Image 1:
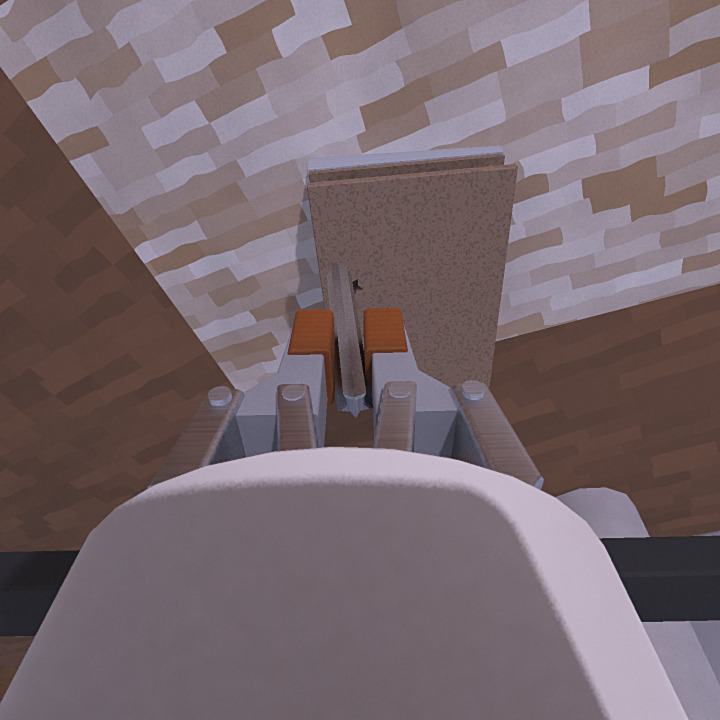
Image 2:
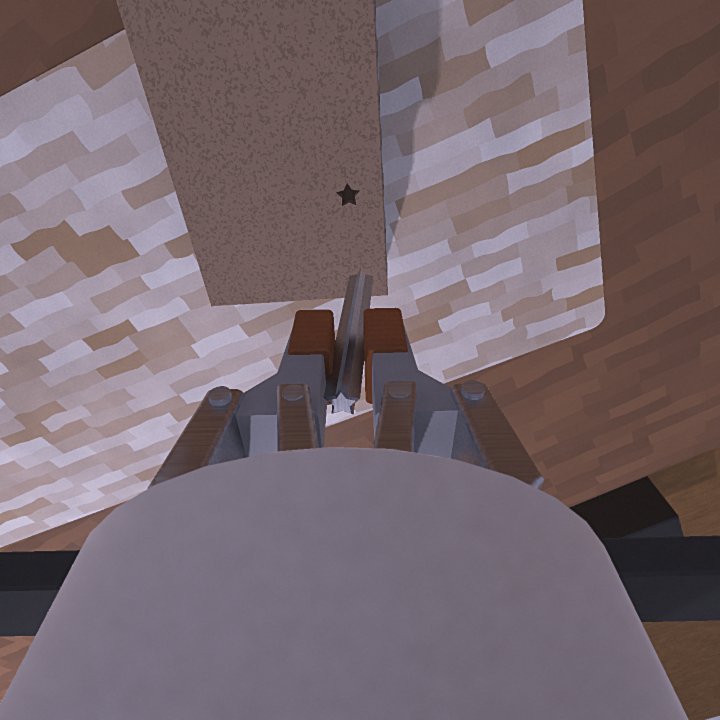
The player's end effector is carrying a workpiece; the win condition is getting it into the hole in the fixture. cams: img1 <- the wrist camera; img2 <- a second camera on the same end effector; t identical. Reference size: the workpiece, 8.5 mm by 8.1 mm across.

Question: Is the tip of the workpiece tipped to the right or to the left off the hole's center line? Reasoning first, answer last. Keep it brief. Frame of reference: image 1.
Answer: Tip at (338, 269)
50 mm back along its center line: (349, 357)
If it were straight, that would be at (338, 354)
The difference has a component of 10.4 px to the right
At about 3.8 px/mm, that's 10.4 / 3.8 = 2.7 mm
Its back end leans asin(2.7 / 50) = 3° that way, so its tip points to the left
Answer: Left
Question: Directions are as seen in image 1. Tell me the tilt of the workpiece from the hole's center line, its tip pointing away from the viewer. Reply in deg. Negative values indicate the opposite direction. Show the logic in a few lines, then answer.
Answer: If it were straight, the workpiece would be seen about 26° from end-on
It's seen about 27° from end-on
Its back end leans 27 - 26 = 1° away from the viewer, so its tip points toward the viewer
Answer: -1
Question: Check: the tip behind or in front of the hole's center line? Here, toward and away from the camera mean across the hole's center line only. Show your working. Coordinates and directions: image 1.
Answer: Image 1: tip at (338, 269), hole at (352, 287)
Image 2: tip at (361, 278), hole at (348, 195)
Let g be the gap along the axis, d the offset away from image 1's camera, and s the offset to the right in image 1
s ≈ -5.1 mm
In image 1 it looks -6.3 mm out along the axis: 0.47 g + 0.88 d + 0.02 s = -6.3
In image 2 it looks 26.9 mm out along the axis: 0.28 g - 0.95 d + 0.15 s = 26.9
Solving: g = 26.6 mm, d = -21.3 mm
Answer: In front
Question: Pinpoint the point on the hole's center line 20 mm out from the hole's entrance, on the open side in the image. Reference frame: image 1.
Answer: (353, 311)
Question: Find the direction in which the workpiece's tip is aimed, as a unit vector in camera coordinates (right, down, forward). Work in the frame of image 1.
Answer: [-0.09, -0.62, 0.78]
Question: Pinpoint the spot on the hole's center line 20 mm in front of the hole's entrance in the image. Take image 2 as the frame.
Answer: (346, 212)
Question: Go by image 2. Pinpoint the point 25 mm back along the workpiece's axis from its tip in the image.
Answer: (356, 312)
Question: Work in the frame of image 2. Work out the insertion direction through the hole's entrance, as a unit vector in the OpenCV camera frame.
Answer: [0.01, -0.59, 0.81]
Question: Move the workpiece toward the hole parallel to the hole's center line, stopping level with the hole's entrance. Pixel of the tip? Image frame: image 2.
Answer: (362, 249)
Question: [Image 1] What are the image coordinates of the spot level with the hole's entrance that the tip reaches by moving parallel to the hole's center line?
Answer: (338, 240)
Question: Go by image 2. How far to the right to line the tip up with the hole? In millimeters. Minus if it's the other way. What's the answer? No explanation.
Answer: -6.9
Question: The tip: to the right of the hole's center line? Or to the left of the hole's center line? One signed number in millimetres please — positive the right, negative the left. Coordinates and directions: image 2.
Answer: +6.9
